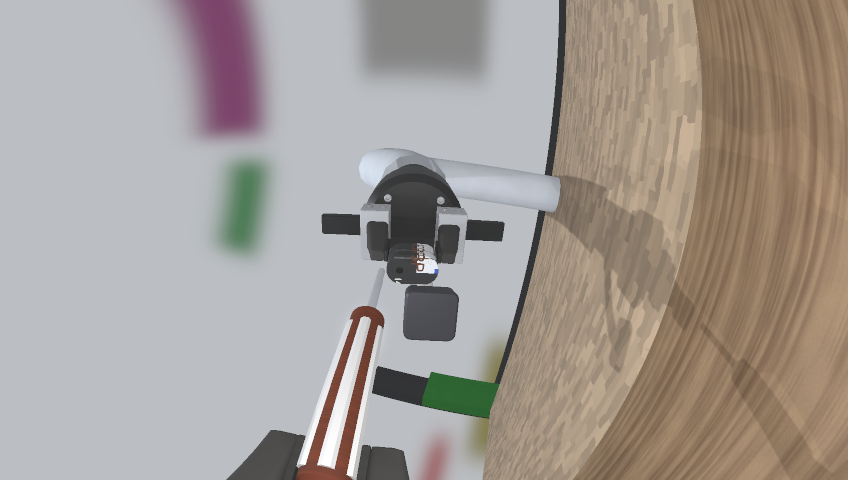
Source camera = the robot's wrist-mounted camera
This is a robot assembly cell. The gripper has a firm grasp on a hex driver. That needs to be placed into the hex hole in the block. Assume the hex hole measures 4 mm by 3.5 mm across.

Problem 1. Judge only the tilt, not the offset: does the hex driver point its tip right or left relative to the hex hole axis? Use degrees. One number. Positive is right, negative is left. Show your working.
Tip at x=381, y=270
50 mm back along its center line: x=361, y=341
If it were straight, that would be at x=367, y=343
The difference has a component of 6.0 px left
At about 3.22 px/mm, that's 6.0 / 3.22 = 1.9 mm
Its rear end leans asin(1.9 / 50) = 2° that way, so its tip points right
Answer: 2
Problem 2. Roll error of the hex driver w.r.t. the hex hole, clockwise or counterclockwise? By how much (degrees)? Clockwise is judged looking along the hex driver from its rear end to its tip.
Unclear from this view: somewhere between 47° clockwise and 11° clockwise. A closer look or another angle would help.
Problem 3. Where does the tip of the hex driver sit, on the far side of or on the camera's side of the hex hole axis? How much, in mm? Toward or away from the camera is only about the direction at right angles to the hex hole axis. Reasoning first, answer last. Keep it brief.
Tip at x=381, y=270, hex hole at x=399, y=270
Gap along the axis ≈ 9.7 mm
Pushed straight in, it lands at x=383, y=261
Its miss has a component of 6.1 px towards the camera
Scale that way ≈ 1.85 px/mm
Offset = 6.1 / 1.85 = 3.3 mm
Answer: 3.3 mm to the camera's side
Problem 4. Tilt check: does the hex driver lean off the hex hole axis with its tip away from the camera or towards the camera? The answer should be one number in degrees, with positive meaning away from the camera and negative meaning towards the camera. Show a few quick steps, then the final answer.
If it were straight, the hex driver would be seen about 28° from end-on
It's seen about 27° from end-on
Its rear end leans 28 - 27 = 1° towards the camera, so its tip points away from the camera
Answer: 1
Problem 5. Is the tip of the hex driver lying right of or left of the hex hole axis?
left
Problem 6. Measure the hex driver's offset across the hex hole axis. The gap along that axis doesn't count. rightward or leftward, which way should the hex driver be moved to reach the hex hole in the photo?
rightward
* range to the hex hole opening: 14.8 cm
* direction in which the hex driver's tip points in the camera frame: [0.00, -0.34, 0.94]
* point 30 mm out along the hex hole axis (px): x=396, y=304
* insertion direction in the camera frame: [-0.03, -0.36, 0.93]
